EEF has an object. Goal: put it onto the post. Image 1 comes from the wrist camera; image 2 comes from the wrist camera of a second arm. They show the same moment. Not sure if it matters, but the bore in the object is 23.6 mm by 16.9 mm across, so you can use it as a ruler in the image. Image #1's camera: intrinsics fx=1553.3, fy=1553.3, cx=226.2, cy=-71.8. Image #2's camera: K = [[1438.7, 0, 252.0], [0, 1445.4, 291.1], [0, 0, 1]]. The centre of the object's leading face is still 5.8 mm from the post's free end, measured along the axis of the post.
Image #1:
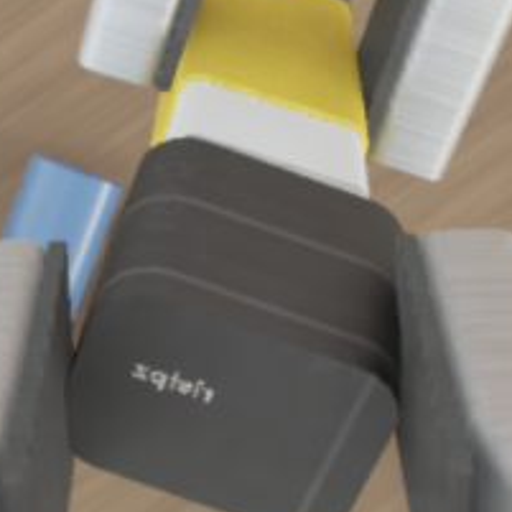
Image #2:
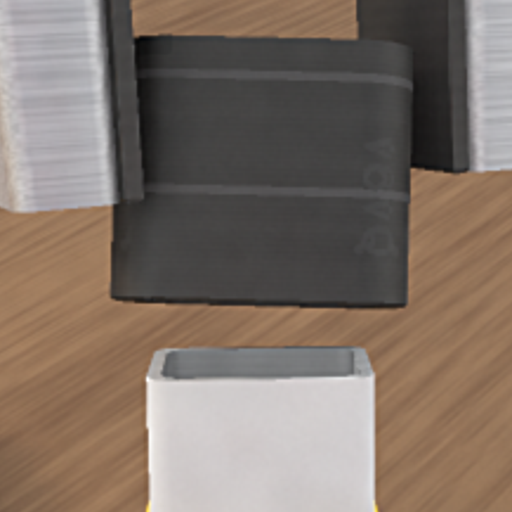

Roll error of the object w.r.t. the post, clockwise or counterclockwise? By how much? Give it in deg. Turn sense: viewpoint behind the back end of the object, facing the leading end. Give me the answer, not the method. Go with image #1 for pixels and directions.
clockwise, 1 deg

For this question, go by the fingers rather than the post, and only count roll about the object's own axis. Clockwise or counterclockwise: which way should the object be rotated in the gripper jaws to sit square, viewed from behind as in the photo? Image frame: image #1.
Counterclockwise

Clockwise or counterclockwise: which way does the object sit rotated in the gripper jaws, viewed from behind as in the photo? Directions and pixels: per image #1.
Clockwise

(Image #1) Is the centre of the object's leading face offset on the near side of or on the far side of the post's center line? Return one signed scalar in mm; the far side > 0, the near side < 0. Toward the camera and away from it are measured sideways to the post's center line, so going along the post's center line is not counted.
0

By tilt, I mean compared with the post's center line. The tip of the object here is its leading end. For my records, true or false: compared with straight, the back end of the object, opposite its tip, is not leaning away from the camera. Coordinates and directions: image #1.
False

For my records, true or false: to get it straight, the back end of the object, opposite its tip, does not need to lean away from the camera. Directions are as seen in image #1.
True

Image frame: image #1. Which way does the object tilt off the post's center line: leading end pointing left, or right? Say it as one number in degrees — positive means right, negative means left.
5

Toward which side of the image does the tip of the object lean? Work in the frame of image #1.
Right
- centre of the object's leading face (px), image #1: (254, 247)
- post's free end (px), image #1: (254, 220)
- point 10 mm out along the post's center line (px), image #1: (253, 268)
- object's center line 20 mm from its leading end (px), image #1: (229, 386)
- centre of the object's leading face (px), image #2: (259, 304)
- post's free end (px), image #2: (259, 362)
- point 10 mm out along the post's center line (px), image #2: (258, 262)
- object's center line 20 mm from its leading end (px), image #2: (264, 101)
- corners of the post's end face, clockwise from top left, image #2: (155, 348), (363, 345), (375, 378), (144, 381)
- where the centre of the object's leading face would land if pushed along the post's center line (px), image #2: (259, 362)
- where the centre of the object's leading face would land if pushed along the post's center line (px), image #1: (254, 221)

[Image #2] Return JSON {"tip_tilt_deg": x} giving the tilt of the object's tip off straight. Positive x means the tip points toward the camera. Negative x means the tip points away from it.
{"tip_tilt_deg": 11}

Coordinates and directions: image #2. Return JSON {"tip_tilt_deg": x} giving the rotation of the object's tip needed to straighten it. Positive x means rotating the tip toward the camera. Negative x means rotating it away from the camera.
{"tip_tilt_deg": -11}

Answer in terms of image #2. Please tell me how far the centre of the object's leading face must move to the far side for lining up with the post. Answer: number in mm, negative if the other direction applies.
0
